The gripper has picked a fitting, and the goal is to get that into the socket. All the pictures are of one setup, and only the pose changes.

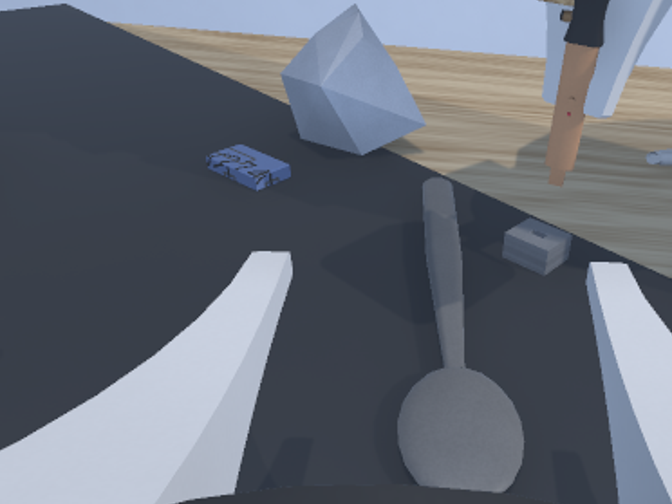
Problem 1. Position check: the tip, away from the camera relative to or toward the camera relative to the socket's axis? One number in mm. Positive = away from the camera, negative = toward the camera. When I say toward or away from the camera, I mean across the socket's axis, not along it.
+0.9

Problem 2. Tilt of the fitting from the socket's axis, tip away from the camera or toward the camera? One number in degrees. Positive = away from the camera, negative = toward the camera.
+9

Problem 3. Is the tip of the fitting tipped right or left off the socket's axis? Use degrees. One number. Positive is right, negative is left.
-2
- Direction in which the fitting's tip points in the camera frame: [-0.06, 0.71, 0.70]

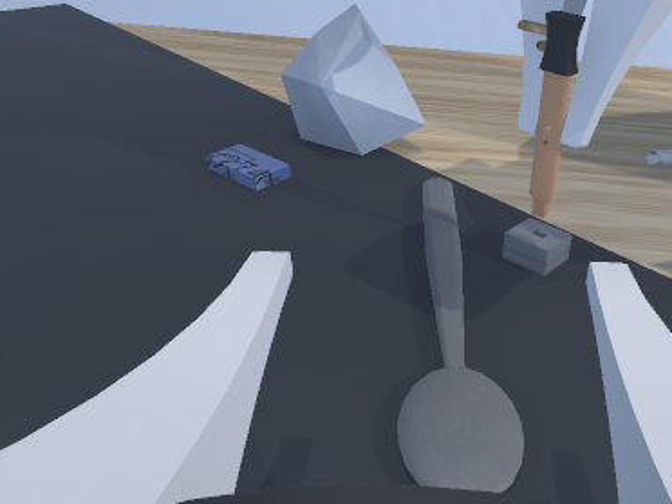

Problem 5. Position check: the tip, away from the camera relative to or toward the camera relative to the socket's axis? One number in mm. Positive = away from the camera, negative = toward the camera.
-1.1

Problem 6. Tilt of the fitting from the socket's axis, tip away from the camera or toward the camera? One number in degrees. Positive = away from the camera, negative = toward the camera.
+1

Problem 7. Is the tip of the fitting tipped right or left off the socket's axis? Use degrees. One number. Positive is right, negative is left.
0
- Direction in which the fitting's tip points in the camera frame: [-0.05, 0.81, 0.58]

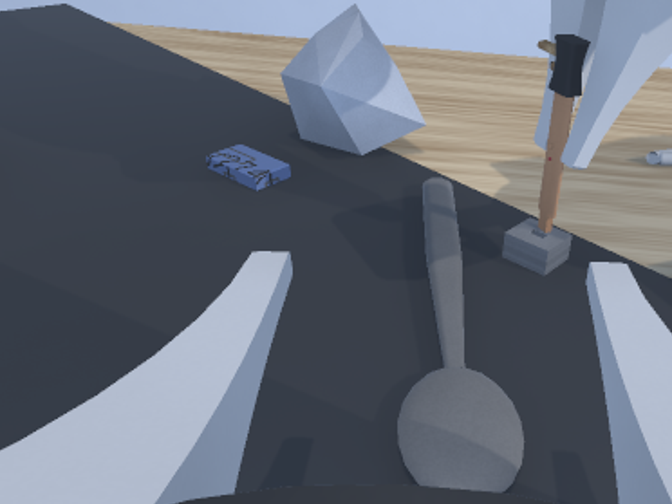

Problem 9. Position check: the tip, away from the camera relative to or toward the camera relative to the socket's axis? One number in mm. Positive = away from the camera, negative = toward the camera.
+2.7

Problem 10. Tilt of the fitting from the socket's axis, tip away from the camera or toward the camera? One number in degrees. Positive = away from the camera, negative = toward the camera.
0

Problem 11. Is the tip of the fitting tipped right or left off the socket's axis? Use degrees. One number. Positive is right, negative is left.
0
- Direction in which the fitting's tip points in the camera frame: [-0.06, 0.82, 0.57]

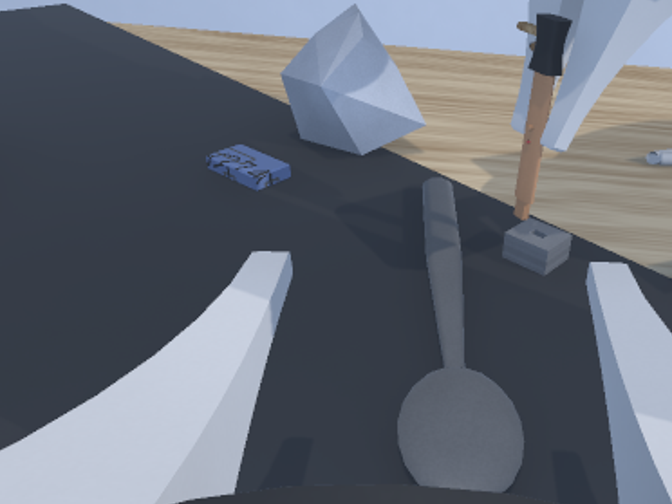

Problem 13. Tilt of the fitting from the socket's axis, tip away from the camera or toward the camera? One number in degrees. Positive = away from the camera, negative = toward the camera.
-4

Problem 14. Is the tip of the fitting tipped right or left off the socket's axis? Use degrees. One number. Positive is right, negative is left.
-2
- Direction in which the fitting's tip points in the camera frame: [-0.11, 0.85, 0.52]

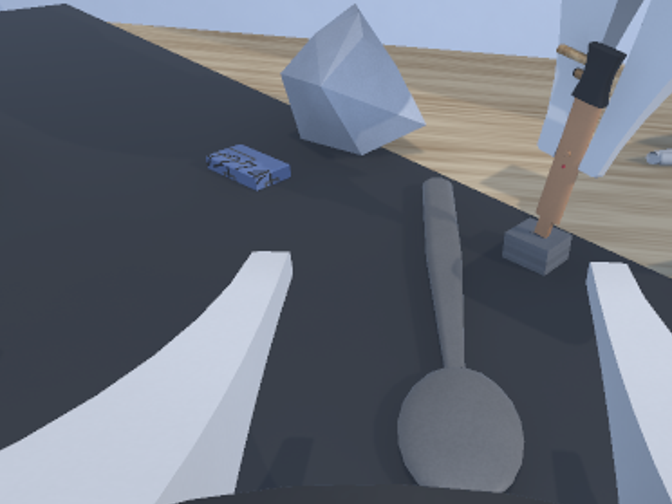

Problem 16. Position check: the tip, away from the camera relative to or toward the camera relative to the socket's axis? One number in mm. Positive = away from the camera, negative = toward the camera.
-1.2

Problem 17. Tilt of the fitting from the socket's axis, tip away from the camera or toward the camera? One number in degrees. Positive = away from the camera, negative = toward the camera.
0

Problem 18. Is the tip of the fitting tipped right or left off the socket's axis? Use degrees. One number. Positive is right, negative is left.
-10
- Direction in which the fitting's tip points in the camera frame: [-0.23, 0.78, 0.58]
